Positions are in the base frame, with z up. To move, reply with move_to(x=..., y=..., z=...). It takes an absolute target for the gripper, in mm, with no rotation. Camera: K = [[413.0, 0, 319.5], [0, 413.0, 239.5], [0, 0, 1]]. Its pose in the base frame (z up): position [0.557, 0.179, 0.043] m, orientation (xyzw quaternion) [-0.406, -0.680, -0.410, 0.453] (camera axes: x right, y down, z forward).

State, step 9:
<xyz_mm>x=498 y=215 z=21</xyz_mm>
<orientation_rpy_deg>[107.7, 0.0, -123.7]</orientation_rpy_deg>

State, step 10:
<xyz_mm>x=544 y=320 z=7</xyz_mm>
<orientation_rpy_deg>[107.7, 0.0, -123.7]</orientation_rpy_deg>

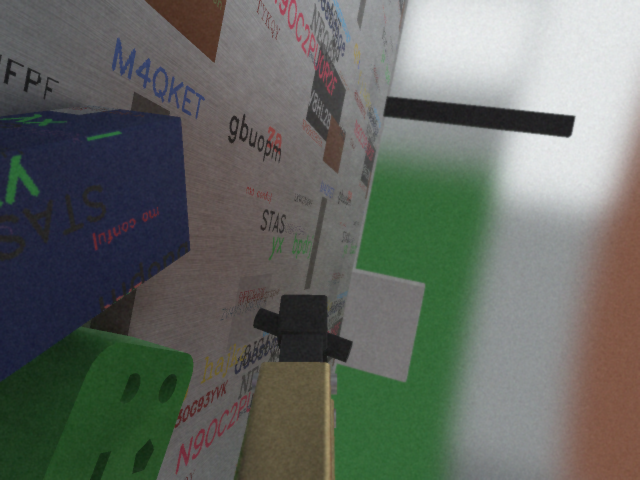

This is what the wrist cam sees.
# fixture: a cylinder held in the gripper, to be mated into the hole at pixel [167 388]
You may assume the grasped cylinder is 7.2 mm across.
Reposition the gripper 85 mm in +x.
move_to(x=629, y=320, z=7)
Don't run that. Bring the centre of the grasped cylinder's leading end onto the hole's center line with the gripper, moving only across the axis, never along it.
move_to(x=569, y=288, z=7)
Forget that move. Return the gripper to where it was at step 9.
move_to(x=498, y=215, z=21)
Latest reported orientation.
[107.7, 0.0, -123.7]
